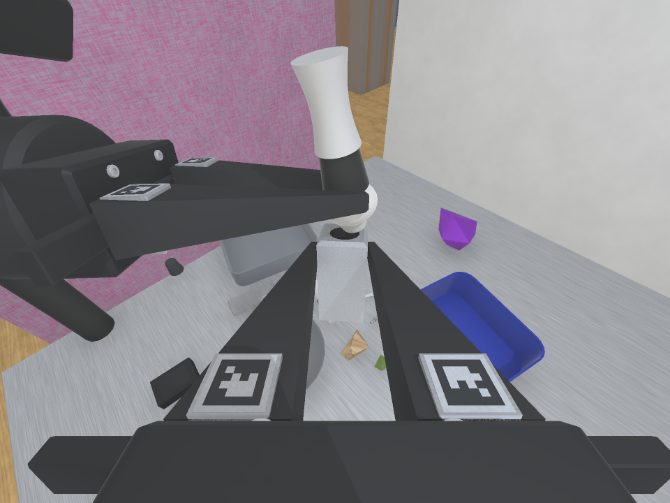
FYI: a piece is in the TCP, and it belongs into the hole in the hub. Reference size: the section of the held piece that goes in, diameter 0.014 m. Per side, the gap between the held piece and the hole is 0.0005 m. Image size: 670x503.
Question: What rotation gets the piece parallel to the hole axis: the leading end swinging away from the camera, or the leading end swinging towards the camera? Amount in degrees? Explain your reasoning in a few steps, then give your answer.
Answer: If it were straight, the piece would be seen about 66° from end-on
It's seen about 50° from end-on
Its rear end leans 66 - 50 = 16° towards the camera, so its leading end points away from the camera
Final answer: Towards, 16°
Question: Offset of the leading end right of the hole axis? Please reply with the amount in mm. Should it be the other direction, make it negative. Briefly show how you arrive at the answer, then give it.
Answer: Leading end at [353, 225], hole at [344, 233]
Gap along the axis ≈ 2.1 mm
Pushed straight in, it lands at [353, 229]
Its miss has a component of 9.1 px right
Scale that way ≈ 1.94 px/mm
Offset = 9.1 / 1.94 = 4.7 mm
Final answer: 4.7
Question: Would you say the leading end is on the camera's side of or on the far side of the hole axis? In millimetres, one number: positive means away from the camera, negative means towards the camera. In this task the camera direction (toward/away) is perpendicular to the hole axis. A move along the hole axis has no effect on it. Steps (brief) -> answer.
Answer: Leading end at [353, 225], hole at [344, 233]
Gap along the axis ≈ 2.1 mm
Pushed straight in, it lands at [353, 229]
Its miss has a component of 4.2 px away from the camera
Scale that way ≈ 0.81 px/mm
Offset = 4.2 / 0.81 = 5.2 mm
Final answer: 5.2
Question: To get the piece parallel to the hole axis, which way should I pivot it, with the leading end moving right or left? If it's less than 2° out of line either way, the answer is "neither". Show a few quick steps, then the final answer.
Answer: Leading end at [353, 225]
50 mm back along its center line: [334, 130]
If it were straight, that would be at [357, 119]
The difference has a component of 22.3 px left
At about 2.4 px/mm, that's 22.3 / 2.4 = 9.3 mm
Its rear end leans asin(9.3 / 50) = 11° that way, so its leading end points right
Final answer: Left
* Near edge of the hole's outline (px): [344, 239]
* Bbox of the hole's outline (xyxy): [329, 227, 359, 239]
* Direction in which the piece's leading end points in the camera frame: [0.20, 0.69, 0.69]
